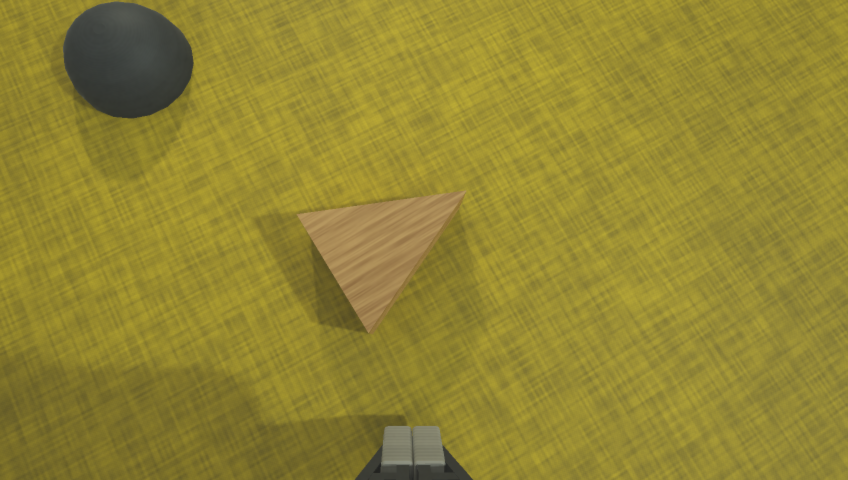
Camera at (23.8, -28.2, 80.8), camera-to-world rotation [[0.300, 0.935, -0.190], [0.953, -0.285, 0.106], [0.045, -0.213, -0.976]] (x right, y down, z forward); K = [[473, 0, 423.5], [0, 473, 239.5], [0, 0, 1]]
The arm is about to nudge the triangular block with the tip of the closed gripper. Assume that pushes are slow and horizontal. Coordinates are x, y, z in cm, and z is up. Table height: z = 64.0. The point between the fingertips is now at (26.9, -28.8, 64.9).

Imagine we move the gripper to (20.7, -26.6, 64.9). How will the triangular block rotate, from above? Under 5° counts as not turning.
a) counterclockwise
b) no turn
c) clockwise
a
